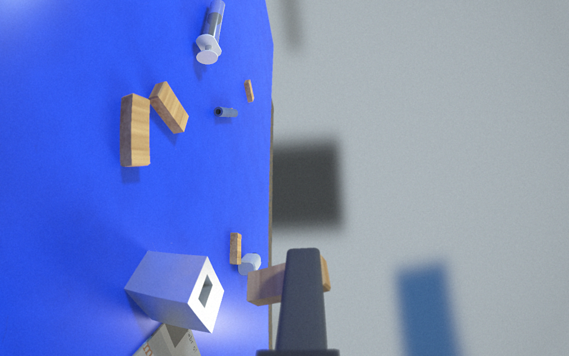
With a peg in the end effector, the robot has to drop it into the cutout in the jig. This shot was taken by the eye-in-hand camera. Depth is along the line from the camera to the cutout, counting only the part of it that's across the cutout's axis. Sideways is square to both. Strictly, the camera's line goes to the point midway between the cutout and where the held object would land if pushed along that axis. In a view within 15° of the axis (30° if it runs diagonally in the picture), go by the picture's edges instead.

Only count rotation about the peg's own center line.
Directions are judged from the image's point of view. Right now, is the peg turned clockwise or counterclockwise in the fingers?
Counterclockwise
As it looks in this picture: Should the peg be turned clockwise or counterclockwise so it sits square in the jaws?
Clockwise
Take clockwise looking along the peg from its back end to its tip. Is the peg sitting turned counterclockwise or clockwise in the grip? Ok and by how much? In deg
Counterclockwise, 25°
